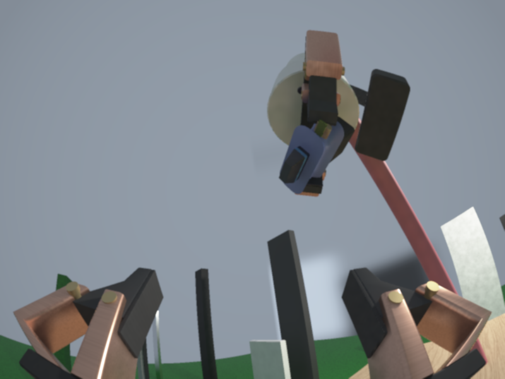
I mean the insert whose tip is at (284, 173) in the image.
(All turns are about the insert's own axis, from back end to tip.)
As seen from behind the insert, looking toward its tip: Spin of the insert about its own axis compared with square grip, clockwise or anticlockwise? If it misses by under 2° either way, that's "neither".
Anticlockwise

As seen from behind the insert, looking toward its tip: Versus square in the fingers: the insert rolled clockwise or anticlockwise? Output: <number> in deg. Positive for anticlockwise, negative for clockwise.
14.4

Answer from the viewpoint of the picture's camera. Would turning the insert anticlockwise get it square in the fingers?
Yes

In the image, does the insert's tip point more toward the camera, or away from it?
Toward
